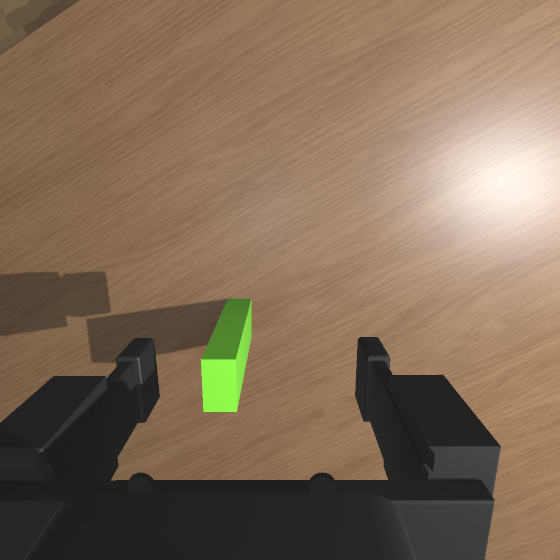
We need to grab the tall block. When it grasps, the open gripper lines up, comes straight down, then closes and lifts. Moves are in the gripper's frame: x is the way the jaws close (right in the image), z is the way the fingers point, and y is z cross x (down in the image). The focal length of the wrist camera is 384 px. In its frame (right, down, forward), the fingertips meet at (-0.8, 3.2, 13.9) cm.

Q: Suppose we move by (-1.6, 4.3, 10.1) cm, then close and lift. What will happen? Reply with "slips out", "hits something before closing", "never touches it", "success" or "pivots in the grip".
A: success

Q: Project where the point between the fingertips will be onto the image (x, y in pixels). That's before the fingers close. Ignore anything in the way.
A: (244, 352)

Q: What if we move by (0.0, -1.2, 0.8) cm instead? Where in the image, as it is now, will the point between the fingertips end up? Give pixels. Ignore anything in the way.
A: (257, 330)

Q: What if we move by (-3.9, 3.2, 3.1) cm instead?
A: (178, 397)

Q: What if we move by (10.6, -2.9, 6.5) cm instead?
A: (474, 252)

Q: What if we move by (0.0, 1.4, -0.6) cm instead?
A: (256, 411)
